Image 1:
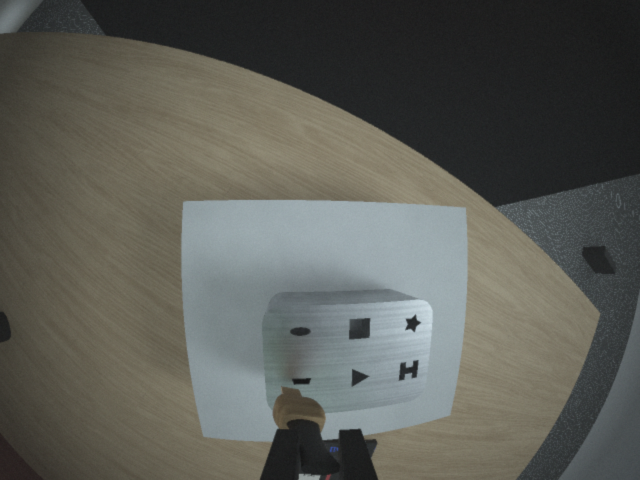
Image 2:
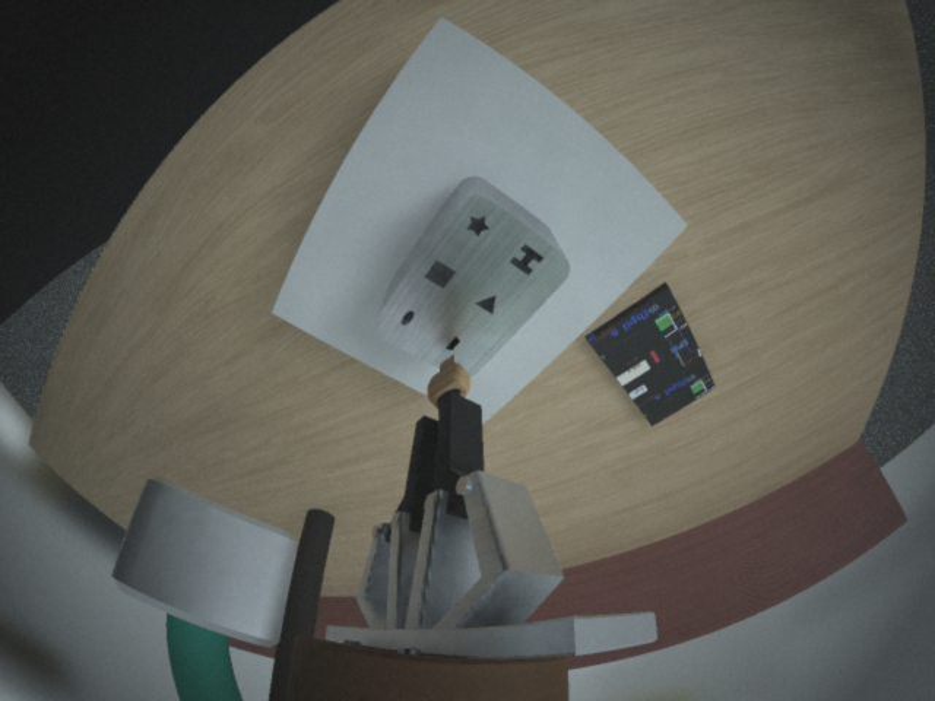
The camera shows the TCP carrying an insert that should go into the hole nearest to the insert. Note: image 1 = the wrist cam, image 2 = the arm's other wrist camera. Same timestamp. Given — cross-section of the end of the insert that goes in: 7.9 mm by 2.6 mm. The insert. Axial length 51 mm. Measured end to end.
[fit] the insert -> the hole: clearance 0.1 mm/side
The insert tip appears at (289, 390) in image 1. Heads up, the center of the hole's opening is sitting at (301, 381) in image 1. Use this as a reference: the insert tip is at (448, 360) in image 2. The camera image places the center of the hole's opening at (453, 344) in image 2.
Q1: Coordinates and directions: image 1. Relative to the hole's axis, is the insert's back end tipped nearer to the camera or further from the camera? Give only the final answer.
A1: nearer

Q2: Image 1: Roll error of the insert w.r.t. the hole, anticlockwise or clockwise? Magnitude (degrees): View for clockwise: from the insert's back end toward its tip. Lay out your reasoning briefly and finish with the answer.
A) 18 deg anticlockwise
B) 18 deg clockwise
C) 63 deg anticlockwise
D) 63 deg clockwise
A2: Across its tip, its midline runs from (280, 388) to (297, 391)
Matched to the hole, that would run from (280, 390) to (298, 389)
So it's rolled about 18° clockwise
=> B

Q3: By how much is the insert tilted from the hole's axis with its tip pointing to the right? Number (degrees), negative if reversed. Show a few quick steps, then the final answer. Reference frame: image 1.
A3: Tip at (289, 390)
50 mm back along its center line: (321, 466)
If it were straight, that would be at (292, 477)
The difference has a component of 29.6 px to the right
At about 3.91 px/mm, that's 29.6 / 3.91 = 7.6 mm
Its back end leans asin(7.6 / 50) = 9° that way, so its tip points to the left
=> -9

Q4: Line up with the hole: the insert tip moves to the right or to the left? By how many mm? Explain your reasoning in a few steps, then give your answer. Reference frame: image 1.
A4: Tip at (289, 390), hole at (301, 381)
Gap along the axis ≈ 5.0 mm
Pushed straight in, it lands at (289, 384)
Its miss has a component of 12.6 px to the left
Scale that way ≈ 2.28 px/mm
Offset = 12.6 / 2.28 = 5.5 mm
=> right, 5.5 mm
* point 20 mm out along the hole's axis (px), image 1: (304, 405)
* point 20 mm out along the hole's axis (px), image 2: (451, 373)
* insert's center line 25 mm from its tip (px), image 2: (448, 392)
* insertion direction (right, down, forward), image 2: [0.00, -0.60, 0.80]
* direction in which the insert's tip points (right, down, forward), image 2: [-0.03, -0.47, 0.88]
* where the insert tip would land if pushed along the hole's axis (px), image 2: (449, 353)
